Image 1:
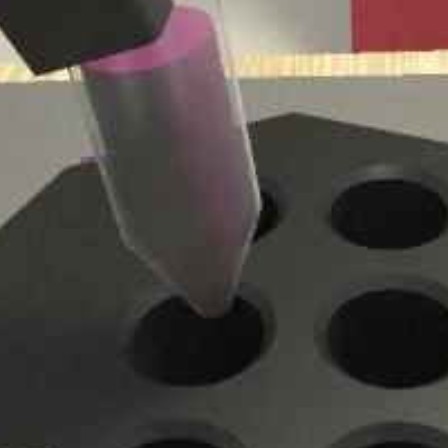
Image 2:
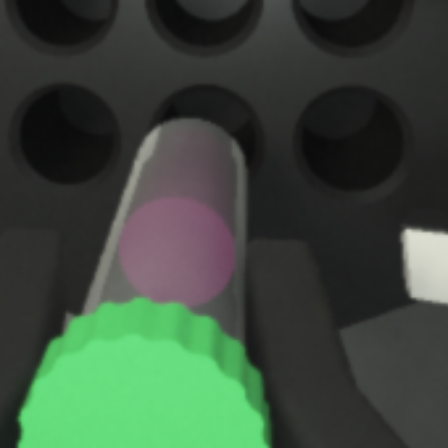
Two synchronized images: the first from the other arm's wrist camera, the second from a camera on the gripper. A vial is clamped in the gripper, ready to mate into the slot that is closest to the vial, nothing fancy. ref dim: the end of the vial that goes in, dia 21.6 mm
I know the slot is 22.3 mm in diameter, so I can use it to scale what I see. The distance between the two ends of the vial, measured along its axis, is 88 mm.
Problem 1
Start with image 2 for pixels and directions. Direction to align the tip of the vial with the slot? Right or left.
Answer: right
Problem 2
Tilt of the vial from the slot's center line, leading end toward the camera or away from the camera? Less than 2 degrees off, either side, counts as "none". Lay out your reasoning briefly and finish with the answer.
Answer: Leading end at (197, 133)
50 mm back along its center line: (175, 257)
If it were straight, that would be at (175, 233)
The difference has a component of 23.6 px away from the camera
At about 6.3 px/mm, that's 23.6 / 6.3 = 3.7 mm
Its rear end leans asin(3.7 / 50) = 4° that way, so its leading end points toward the camera
=> toward
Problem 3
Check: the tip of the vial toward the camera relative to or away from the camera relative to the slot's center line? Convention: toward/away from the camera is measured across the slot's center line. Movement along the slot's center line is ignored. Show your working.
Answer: Image 2: leading end at (197, 133), slot at (205, 142)
Image 1: leading end at (214, 306), slot at (197, 326)
Let g be the gap along the axis, d the offset away from image 2's camera, and s the offset to the right in image 2
s ≈ -2.3 mm
In image 2 it looks -1.6 mm out along the axis: 0.32 g + 0.95 d + 0.02 s = -1.6
In image 1 it looks 2.7 mm out along the axis: 0.71 g + 0.31 d - 0.63 s = 2.7
Solving: g = 2.9 mm, d = -2.6 mm
=> toward
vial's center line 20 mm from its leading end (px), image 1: (189, 210)
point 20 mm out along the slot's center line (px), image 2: (200, 175)
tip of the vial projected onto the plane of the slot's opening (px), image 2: (197, 129)
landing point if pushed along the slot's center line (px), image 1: (216, 319)
